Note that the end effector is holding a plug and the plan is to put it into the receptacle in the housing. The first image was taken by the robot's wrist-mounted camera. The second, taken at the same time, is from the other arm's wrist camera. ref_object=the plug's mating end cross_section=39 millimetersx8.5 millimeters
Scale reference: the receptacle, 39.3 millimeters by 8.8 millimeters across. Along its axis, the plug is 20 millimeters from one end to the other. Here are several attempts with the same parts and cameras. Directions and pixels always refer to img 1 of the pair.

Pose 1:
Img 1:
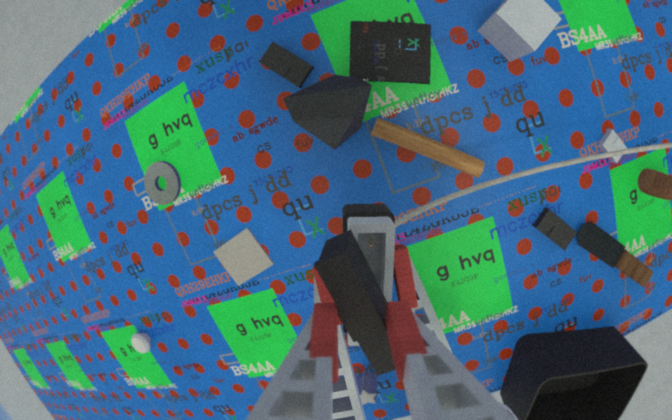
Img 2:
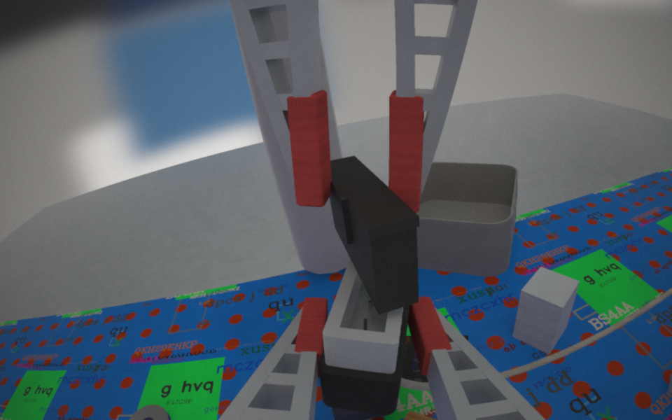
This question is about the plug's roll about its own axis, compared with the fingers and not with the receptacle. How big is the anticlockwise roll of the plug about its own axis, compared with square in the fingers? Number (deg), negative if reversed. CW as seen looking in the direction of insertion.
26.1
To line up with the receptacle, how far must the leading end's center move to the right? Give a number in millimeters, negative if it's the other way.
1.4

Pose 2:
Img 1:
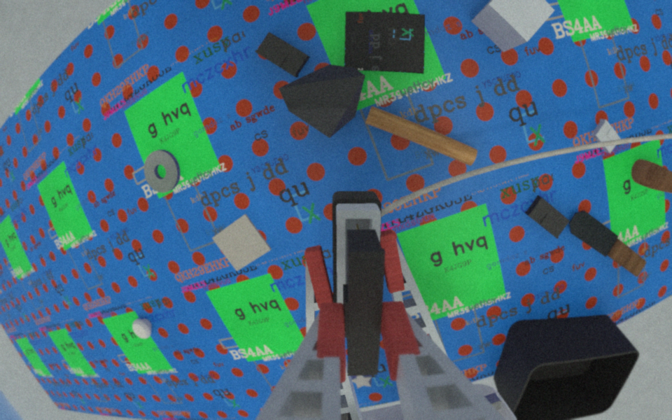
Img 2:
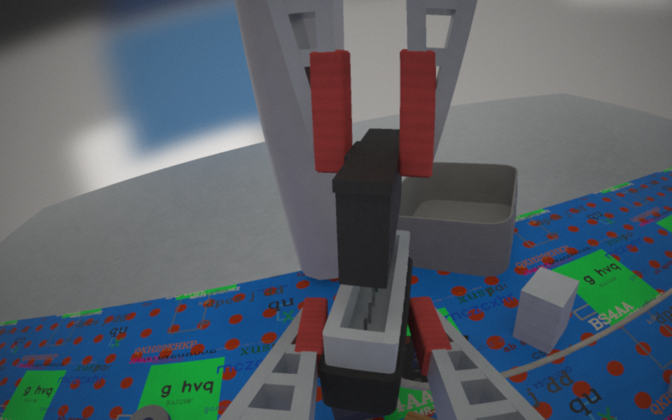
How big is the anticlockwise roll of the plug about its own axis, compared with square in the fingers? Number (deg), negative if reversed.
0.0
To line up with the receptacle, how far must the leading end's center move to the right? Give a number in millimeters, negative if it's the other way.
0.0
